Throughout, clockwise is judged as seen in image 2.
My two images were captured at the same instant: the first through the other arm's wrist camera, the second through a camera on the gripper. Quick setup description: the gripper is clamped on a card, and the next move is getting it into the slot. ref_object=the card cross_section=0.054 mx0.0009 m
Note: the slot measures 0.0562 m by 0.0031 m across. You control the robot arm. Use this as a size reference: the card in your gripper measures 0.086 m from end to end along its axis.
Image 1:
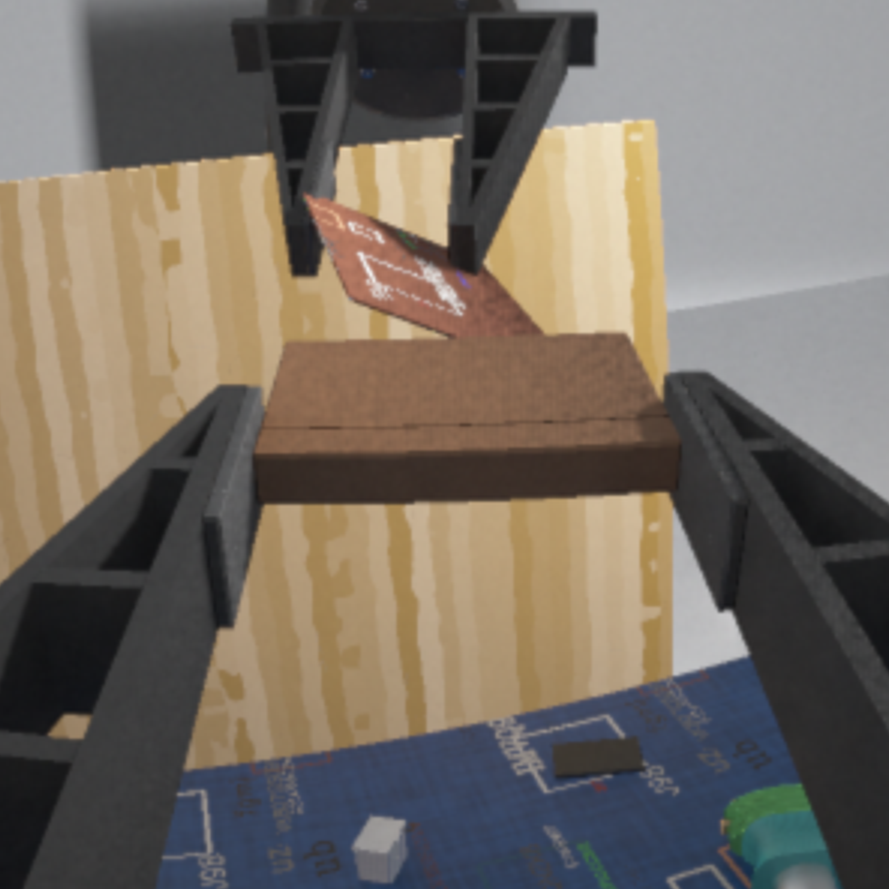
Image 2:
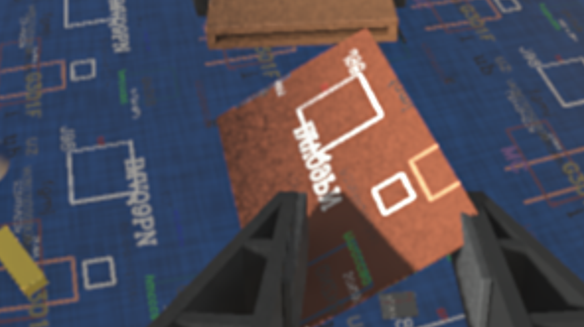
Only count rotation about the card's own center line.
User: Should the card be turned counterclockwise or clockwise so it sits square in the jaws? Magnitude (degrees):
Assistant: Clockwise, 27°
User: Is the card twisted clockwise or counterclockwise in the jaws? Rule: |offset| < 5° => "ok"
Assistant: Counterclockwise
